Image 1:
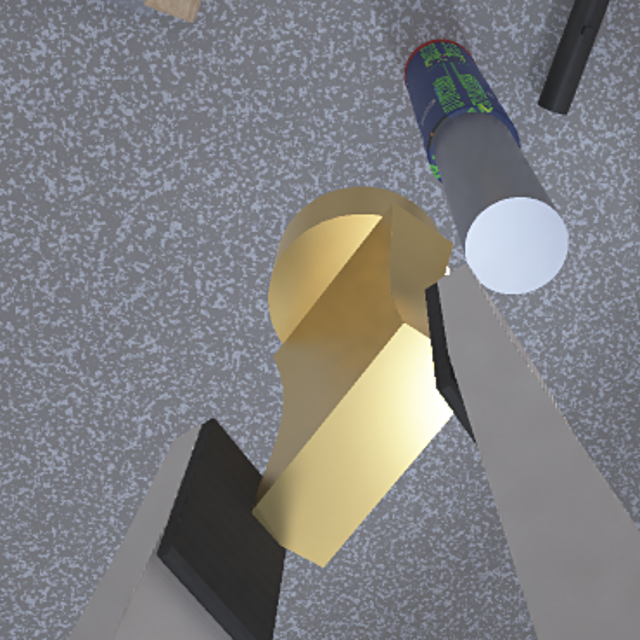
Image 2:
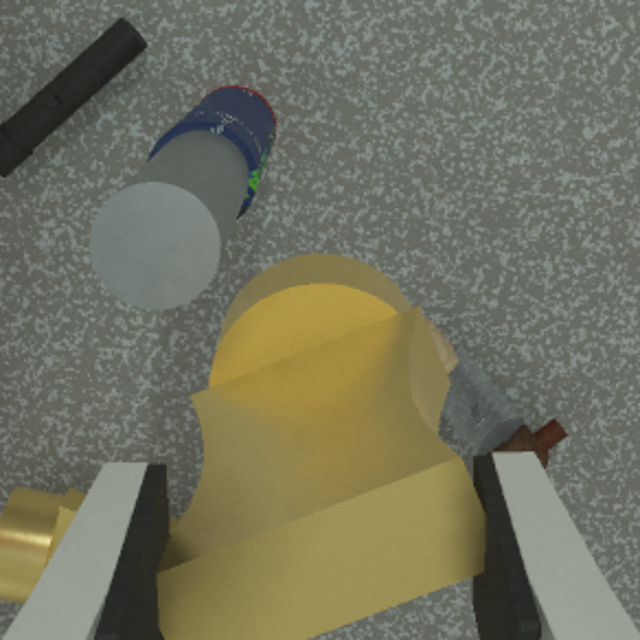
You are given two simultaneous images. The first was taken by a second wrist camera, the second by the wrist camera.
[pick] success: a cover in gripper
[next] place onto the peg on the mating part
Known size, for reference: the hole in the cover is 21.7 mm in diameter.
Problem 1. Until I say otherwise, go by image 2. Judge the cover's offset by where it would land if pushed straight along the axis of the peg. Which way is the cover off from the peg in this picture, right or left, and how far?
Right, 29 mm
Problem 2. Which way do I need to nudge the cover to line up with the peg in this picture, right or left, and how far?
Left, 29 mm
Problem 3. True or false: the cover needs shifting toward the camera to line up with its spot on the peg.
True
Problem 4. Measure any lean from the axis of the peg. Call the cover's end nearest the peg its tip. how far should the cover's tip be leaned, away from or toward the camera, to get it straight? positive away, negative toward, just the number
+2°
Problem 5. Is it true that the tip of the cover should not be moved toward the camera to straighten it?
Yes
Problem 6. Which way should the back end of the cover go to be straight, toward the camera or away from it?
Toward the camera, by 2°.
